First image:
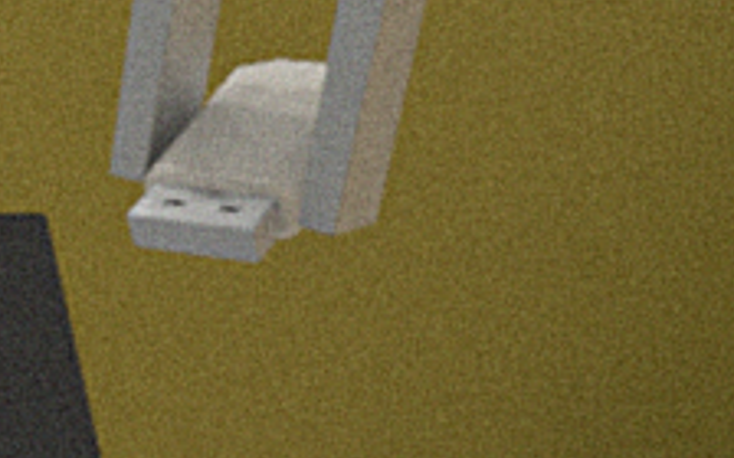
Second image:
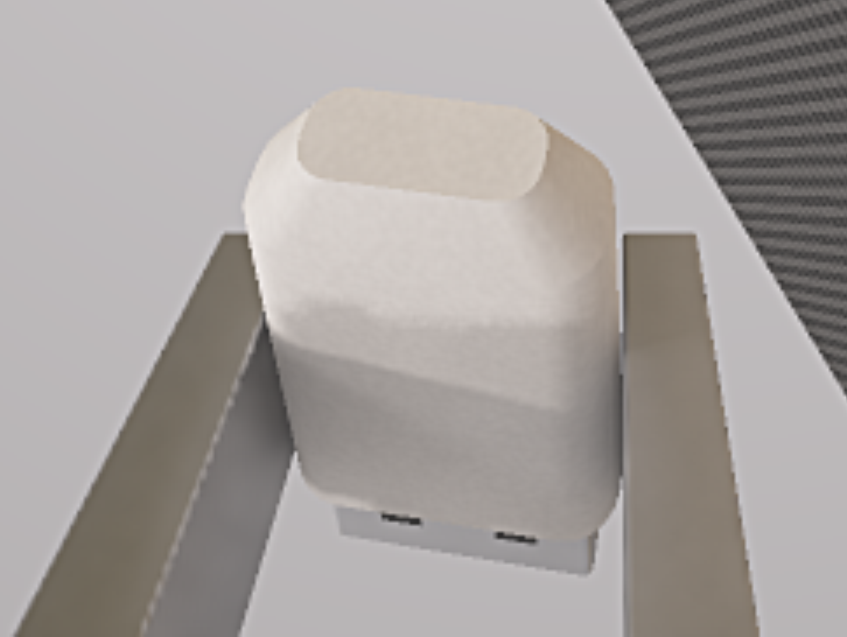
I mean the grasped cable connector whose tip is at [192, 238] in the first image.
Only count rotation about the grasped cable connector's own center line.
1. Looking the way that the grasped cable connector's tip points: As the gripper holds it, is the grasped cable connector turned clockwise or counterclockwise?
Clockwise

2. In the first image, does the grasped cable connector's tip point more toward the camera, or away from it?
Toward

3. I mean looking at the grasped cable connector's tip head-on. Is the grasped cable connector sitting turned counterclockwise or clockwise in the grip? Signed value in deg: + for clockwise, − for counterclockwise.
-9

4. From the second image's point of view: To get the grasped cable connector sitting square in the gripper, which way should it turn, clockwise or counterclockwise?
Counterclockwise

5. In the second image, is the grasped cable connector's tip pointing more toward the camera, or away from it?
Away

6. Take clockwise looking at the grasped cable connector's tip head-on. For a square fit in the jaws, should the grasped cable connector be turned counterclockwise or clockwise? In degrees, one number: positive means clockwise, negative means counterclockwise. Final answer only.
9
